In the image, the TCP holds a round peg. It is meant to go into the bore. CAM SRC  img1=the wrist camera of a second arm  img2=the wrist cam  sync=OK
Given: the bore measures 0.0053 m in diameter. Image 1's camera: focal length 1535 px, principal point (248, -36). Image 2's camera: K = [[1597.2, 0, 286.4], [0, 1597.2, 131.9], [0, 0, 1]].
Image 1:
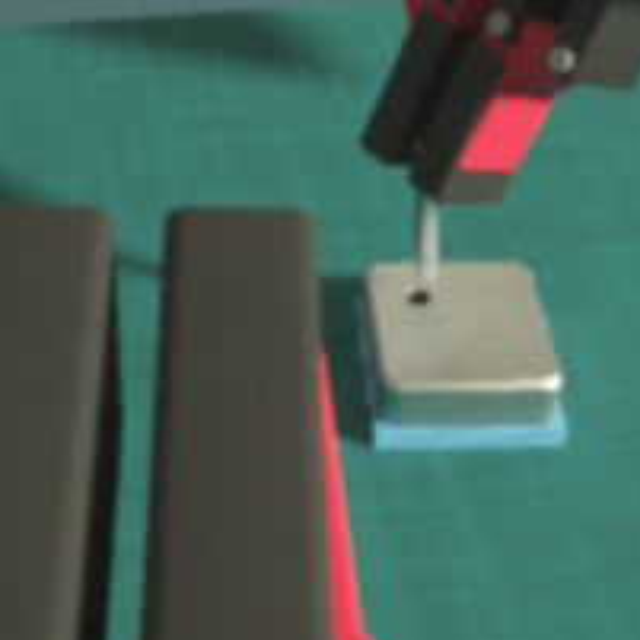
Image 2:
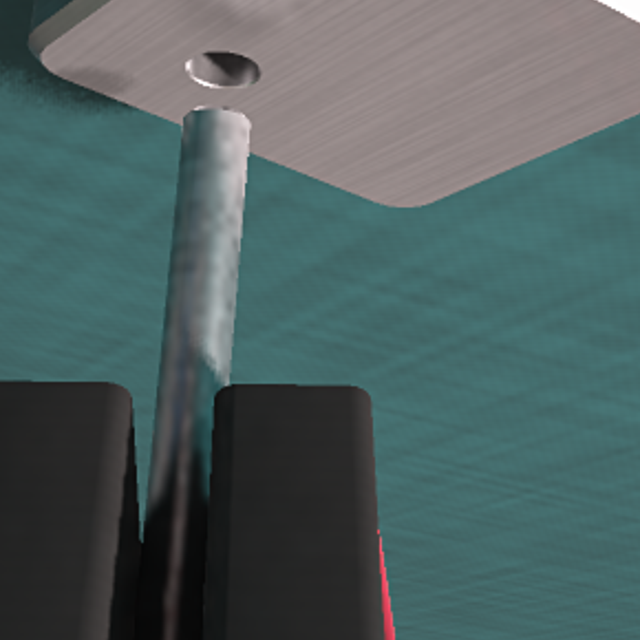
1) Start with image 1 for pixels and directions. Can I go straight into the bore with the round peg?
Not yet. Tilt the round peg's rear end 4 degrees right and 4 degrees away from the camera, pivoting on its tip. Shift the round peg 1.3 mm left and 1.4 mm towards the camera. Then push it straight in.
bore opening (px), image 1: (418, 296)
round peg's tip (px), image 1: (426, 276)
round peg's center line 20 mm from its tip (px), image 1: (425, 204)
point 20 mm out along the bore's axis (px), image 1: (424, 222)
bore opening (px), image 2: (223, 70)
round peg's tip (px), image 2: (217, 115)
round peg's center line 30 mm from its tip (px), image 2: (178, 546)
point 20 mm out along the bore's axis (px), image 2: (198, 327)
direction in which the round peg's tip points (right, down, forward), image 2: [0.07, -0.93, 0.36]
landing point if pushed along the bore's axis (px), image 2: (223, 57)
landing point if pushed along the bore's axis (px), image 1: (424, 293)

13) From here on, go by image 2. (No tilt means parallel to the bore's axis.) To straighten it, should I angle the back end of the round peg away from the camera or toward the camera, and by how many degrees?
Toward the camera, 6 degrees
